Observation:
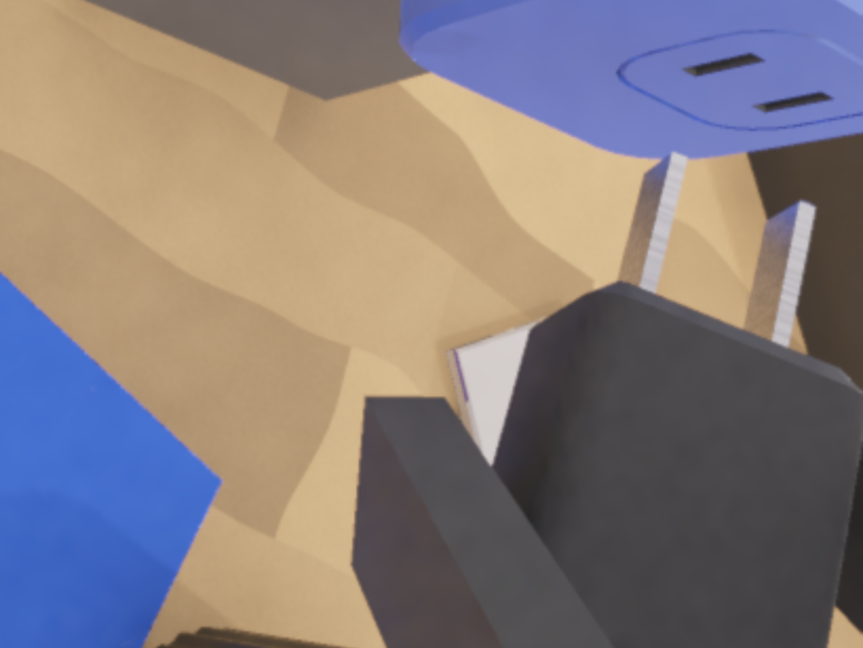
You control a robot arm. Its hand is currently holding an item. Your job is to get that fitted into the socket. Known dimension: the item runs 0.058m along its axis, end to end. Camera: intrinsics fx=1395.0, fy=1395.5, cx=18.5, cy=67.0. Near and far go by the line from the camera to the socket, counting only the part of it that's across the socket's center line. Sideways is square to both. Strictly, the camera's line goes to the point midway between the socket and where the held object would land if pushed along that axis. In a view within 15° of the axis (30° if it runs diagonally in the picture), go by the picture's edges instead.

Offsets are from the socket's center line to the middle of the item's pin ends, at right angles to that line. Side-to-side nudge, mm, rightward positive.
3.1 mm

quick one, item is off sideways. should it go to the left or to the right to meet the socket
to the right

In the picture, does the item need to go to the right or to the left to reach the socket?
It needs to go to the right.

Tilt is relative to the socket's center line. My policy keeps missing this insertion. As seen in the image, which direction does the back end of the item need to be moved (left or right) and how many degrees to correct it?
Right, 11 degrees

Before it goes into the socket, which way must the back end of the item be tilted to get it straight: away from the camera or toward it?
The back end must be tilted 11° away from the camera.

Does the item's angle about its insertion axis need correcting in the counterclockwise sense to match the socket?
No.

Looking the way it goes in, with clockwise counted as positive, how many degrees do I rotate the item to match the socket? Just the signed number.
+32

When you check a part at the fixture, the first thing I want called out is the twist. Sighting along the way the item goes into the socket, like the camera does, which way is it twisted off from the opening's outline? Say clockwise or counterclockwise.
counterclockwise

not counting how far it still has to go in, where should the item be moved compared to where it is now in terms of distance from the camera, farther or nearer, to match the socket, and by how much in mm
farther, 2.0 mm

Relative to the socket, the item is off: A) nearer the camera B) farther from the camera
A

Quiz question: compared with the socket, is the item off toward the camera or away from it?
Toward it
